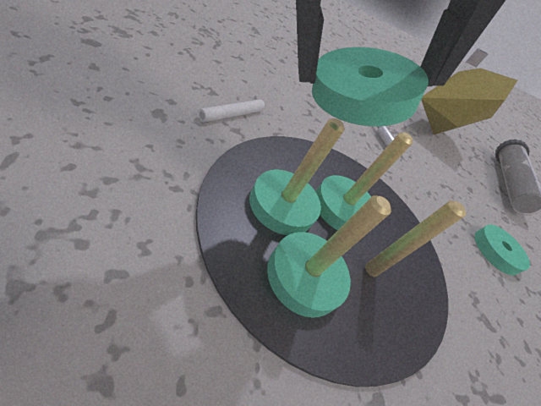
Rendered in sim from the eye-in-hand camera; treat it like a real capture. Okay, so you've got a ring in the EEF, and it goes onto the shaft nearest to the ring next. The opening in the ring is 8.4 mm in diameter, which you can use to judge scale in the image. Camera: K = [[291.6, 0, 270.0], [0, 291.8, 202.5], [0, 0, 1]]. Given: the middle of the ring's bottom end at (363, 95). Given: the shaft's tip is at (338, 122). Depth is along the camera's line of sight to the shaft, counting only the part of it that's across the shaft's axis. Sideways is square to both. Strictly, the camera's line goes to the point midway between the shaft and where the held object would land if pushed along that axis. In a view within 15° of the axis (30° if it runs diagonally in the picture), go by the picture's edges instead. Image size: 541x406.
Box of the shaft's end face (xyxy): [332, 118, 343, 126]
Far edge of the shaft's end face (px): (339, 120)
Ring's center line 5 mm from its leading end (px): (367, 81)
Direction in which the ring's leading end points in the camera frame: [-0.02, 0.63, 0.78]
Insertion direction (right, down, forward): [-0.37, 0.60, 0.71]
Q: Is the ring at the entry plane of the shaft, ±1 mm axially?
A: No
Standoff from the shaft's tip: 14.8 mm
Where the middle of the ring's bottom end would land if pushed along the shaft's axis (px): (341, 127)
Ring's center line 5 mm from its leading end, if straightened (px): (372, 82)
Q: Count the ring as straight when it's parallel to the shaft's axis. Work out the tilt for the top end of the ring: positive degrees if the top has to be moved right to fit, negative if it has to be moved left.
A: +18°
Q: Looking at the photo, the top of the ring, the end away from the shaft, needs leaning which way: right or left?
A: right
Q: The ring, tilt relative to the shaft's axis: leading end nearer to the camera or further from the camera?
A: Further
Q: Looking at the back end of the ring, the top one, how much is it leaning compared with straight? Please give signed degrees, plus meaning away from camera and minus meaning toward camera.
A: -11°
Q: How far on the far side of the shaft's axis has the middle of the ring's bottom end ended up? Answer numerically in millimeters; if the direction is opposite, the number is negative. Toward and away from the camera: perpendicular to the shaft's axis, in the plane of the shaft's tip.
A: -2.2
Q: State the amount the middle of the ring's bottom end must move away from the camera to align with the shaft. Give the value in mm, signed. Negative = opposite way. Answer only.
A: +2.2
